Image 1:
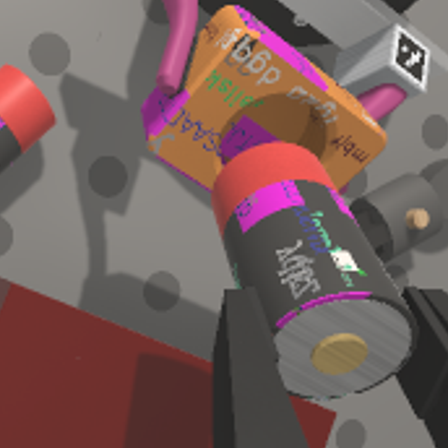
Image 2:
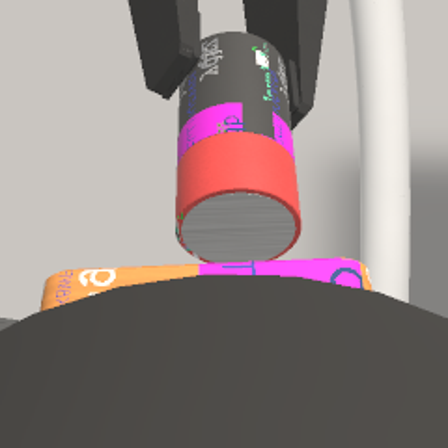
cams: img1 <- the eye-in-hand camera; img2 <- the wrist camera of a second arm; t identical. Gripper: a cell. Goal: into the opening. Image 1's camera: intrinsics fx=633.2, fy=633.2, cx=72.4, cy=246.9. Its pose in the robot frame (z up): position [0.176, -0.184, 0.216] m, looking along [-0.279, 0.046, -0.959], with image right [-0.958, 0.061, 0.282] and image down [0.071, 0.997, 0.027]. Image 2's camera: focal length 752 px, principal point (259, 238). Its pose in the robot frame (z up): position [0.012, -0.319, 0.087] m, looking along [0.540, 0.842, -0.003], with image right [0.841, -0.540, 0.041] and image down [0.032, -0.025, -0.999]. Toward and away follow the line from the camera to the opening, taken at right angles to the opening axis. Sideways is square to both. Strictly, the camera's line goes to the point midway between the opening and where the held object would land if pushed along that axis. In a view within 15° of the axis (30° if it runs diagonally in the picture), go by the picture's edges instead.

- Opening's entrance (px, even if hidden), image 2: (199, 323)
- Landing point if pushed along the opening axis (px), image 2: (242, 330)
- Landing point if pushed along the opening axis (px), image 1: (245, 143)
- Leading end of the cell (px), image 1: (267, 191)
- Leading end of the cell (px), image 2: (238, 231)
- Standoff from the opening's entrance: 23.7 mm
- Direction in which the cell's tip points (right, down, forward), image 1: [0.01, -0.61, 0.79]
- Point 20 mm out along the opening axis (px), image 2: (199, 237)
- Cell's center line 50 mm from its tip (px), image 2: (232, 74)
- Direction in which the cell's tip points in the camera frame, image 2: [0.05, 0.78, -0.62]
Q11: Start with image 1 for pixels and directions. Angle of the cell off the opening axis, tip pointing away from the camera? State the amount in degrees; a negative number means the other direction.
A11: 0
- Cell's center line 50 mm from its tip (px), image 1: (337, 351)
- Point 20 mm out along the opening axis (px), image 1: (296, 190)
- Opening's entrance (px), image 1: (275, 149)
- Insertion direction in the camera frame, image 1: [0.00, -0.60, 0.80]
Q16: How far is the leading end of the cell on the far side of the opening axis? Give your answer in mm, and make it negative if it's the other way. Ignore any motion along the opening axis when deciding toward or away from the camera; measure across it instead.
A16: -5.8
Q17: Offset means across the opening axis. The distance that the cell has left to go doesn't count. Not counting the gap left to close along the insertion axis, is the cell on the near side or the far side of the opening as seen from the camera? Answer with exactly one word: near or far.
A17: near
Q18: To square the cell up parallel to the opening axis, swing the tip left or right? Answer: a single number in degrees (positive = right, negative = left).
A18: 0
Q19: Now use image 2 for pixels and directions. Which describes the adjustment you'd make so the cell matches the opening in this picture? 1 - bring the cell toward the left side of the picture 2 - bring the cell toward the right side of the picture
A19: 1
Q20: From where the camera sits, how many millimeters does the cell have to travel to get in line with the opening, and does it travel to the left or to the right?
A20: 7.8 mm, to the left
